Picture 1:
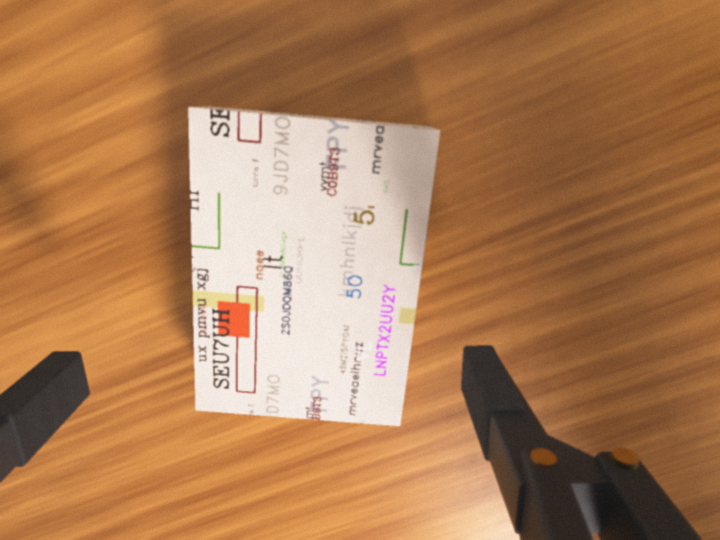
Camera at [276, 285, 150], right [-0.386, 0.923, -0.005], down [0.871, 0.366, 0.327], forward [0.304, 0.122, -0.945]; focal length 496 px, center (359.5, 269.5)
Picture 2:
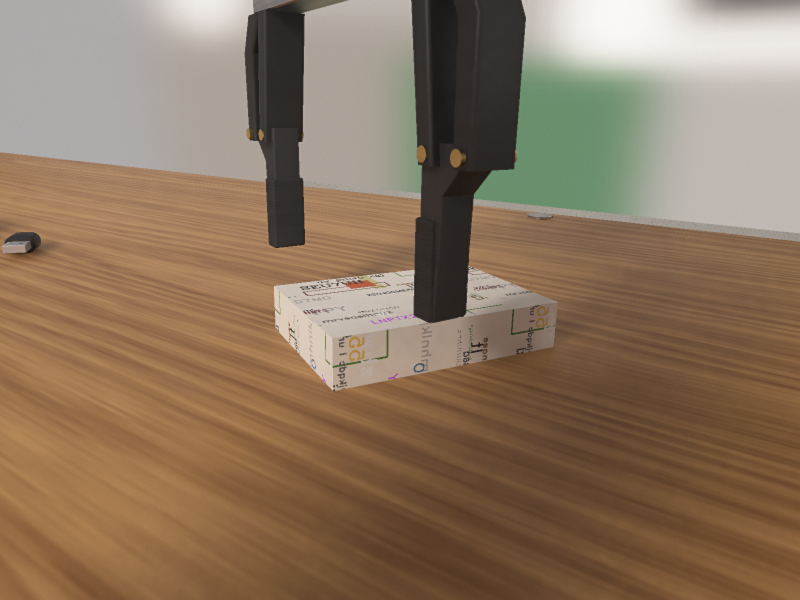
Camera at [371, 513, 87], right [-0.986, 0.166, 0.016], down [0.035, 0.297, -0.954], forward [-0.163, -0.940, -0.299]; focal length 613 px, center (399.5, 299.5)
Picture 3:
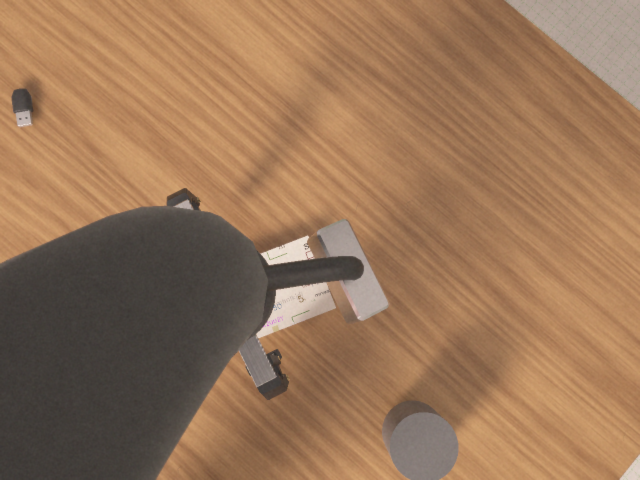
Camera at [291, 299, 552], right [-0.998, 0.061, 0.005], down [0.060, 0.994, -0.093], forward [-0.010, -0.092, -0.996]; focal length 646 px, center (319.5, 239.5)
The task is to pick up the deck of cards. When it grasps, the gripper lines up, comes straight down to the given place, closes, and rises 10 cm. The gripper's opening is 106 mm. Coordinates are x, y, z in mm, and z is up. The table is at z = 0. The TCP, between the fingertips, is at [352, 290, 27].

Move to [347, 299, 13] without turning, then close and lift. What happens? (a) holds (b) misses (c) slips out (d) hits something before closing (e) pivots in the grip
a

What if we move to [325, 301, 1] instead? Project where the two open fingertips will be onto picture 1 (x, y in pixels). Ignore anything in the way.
[180, 270] and [513, 264]

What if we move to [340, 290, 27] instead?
[96, 337] and [481, 332]
